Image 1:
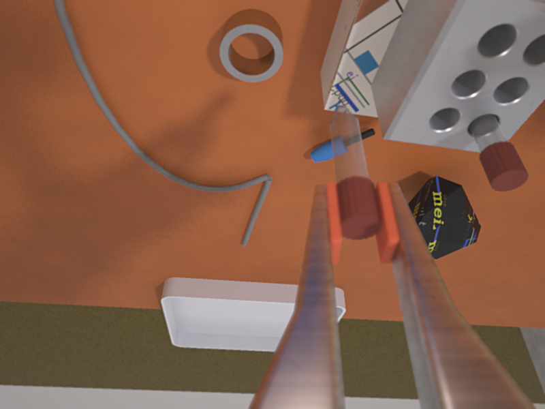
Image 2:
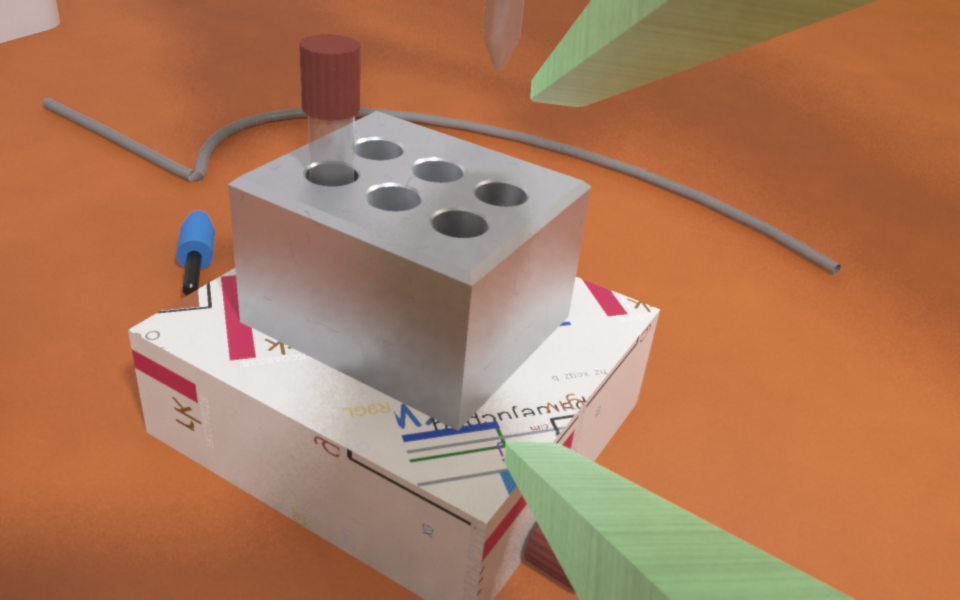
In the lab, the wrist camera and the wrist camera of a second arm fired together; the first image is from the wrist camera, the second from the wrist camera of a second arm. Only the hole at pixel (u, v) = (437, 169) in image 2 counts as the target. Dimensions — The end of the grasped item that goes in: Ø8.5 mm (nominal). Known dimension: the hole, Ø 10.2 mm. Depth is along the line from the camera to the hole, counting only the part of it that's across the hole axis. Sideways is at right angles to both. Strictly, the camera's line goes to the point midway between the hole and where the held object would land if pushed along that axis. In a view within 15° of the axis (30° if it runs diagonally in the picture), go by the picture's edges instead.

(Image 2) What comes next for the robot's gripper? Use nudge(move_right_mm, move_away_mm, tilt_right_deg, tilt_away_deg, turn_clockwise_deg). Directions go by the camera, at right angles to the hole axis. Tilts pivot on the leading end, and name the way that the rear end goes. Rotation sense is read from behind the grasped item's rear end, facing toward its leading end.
nudge(-11.2, -39.2, 0, 0, 0)
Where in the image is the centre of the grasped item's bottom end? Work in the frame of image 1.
(341, 107)
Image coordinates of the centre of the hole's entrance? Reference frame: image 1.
(468, 84)
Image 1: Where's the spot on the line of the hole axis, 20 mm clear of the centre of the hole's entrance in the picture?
(489, 127)
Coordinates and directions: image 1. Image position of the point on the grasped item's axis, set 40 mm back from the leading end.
(357, 210)
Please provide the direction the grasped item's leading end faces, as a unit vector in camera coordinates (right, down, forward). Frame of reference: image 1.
[0.01, -0.80, 0.60]
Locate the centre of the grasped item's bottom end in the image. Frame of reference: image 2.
(498, 69)
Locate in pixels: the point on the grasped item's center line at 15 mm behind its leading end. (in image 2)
(504, 3)
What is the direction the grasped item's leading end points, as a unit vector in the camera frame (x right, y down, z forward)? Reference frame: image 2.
[-0.08, 0.82, 0.57]
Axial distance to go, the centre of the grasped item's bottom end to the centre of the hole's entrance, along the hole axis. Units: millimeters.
7.6 mm
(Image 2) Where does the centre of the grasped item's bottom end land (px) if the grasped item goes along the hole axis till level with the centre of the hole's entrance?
(495, 100)
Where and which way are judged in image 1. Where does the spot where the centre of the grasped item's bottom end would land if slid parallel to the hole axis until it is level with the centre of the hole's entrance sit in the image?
(339, 92)
